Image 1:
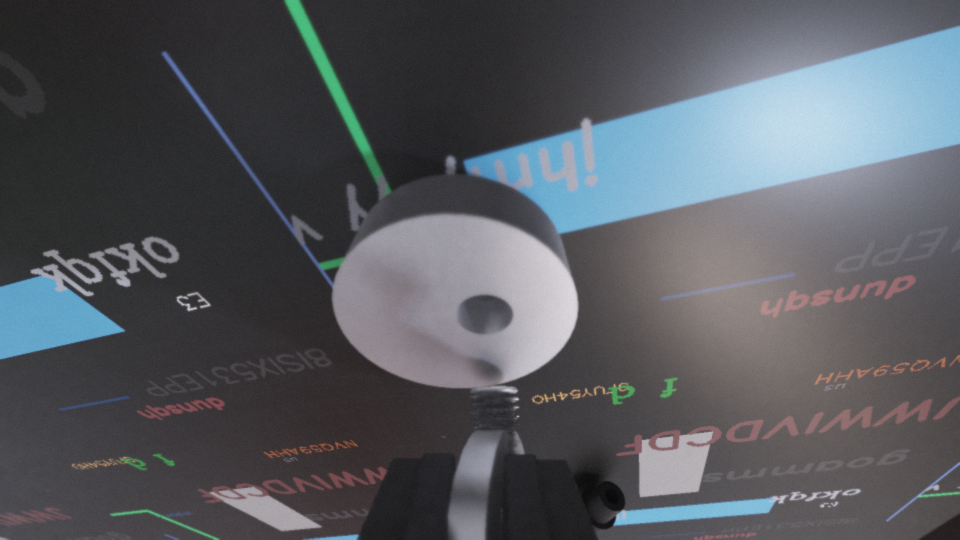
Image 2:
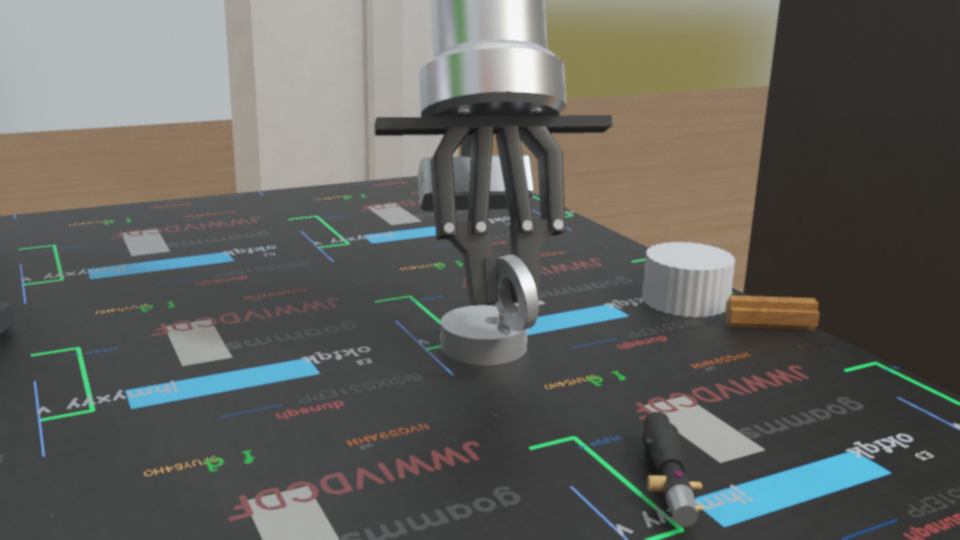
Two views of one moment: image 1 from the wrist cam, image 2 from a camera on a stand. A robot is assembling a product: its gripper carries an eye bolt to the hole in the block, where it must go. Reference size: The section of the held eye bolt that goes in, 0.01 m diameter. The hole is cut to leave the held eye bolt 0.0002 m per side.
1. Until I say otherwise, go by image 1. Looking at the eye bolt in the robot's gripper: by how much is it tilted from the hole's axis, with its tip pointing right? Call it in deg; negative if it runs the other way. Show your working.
Tip at [494, 388]
20 mm back along its center line: [497, 502]
If it were straight, that would be at [495, 497]
The difference has a component of 1.8 px right
At about 5.81 px/mm, that's 1.8 / 5.81 = 0.3 mm
Its tail end leans asin(0.3 / 20) = 1° that way, so its tip points left
Answer: -1
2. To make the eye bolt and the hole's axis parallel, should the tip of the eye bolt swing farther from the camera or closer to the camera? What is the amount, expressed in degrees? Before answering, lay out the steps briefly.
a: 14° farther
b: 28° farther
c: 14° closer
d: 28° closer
If it were straight, the eye bolt would be seen about 57° from end-on
It's seen about 85° from end-on
Its tail end leans 85 - 57 = 28° farther from the camera, so its tip points closer to the camera
Answer: b
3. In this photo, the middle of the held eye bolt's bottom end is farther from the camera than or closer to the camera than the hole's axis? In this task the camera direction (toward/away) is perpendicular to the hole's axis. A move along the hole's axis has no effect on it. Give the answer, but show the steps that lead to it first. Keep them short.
Image 1: tip at [494, 388], hole at [484, 315]
Image 2: tip at [505, 327], hole at [493, 320]
Let g be the gap along the axis, d the offset away from image 1's camera, and s the offset to the right in image 1
s ≈ 1.7 mm
In image 1 it looks 14.9 mm out along the axis: 0.72 g + 0.7 d - 0.01 s = 14.9
In image 2 it looks -3.3 mm out along the axis: 0.92 g - 0.37 d + 0.09 s = -3.3
Solving: g = 3.4 mm, d = 17.8 mm
Answer: Farther
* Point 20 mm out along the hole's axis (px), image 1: [484, 420]
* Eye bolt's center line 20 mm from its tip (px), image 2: [511, 300]
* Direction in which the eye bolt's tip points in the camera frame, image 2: [-0.13, 0.68, 0.72]
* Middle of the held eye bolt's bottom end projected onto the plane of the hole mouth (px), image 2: [505, 334]
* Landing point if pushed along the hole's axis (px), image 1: [493, 374]
